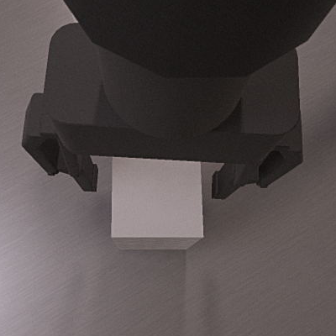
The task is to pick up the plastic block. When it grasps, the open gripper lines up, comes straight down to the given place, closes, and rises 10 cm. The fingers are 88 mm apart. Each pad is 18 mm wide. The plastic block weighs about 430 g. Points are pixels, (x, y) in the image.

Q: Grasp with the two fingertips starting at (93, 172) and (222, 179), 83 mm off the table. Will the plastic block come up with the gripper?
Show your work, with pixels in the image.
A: Way in: clear.
The fingers overlap it by 9 mm from their tips.
Width at the pads: 58 mm
Once gripped, the pads press on it head-on.
Weight: about 430 g
Center of mass: (153, 186), 2 mm horizontally from the middle of where it's gripped
The pads can hold that.
Answer: Yes.
